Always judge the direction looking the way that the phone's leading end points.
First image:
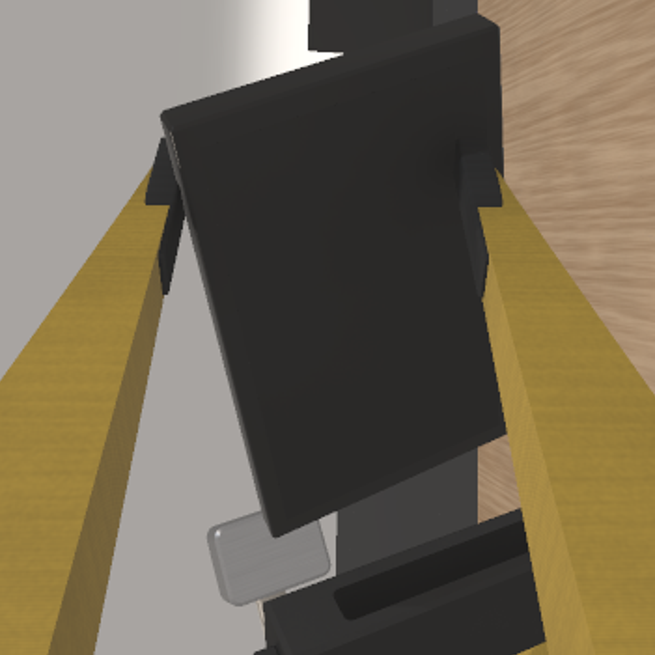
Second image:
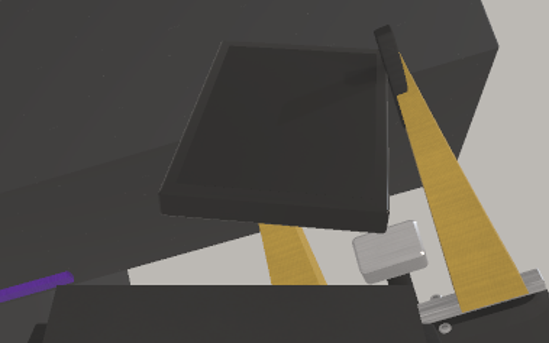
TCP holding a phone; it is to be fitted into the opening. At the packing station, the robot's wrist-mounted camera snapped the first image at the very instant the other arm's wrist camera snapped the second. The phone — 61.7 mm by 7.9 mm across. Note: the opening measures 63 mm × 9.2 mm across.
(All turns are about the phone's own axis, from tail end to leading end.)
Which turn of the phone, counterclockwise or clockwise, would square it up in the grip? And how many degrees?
24° clockwise
